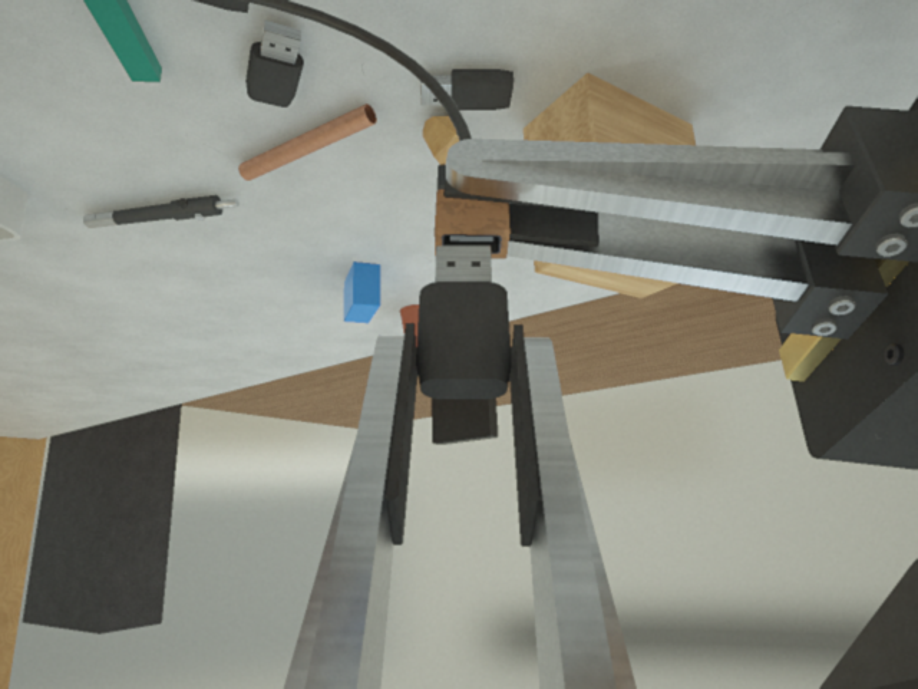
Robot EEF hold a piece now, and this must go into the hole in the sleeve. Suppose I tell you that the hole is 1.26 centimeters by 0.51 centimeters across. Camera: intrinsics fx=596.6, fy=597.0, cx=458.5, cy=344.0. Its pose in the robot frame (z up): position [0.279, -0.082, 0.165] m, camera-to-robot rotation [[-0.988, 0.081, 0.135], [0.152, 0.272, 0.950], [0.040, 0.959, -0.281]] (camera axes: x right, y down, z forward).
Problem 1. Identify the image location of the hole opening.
(471, 244)
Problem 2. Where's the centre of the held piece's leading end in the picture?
(463, 252)
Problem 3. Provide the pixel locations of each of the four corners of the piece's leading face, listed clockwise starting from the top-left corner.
(435, 245), (490, 245), (489, 259), (436, 259)
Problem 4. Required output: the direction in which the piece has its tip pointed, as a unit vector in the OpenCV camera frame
[0.00, -0.81, 0.59]
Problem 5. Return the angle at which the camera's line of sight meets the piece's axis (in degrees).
45.4
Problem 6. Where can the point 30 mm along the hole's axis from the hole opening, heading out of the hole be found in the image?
(471, 352)
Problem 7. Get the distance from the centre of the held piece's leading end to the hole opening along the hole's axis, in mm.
3
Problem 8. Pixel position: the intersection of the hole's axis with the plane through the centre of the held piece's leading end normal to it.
(471, 253)
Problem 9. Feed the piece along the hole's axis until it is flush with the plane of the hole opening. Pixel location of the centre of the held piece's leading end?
(463, 242)
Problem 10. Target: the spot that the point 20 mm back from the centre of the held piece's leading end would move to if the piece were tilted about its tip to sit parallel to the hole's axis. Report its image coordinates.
(462, 323)
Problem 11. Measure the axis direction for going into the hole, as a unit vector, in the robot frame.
[0.00, 0.35, -0.94]
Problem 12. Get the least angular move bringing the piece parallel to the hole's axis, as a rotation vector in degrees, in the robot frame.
[1, 1, 0]
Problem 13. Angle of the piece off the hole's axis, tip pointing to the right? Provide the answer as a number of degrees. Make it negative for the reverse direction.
-0.8
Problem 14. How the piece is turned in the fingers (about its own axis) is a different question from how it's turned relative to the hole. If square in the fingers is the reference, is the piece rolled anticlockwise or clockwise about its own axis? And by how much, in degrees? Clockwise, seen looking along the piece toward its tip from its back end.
0.0 degrees
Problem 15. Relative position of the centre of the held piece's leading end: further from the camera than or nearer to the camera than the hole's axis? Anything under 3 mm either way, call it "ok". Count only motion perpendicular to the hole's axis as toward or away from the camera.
ok
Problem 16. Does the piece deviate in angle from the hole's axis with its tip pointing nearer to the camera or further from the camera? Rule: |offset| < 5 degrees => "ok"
ok
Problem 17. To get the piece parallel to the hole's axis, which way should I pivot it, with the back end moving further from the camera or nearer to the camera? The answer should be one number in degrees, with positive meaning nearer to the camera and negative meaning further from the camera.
0.5
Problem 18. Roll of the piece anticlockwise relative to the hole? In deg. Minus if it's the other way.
0.5
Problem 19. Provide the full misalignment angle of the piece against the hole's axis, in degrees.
0.9
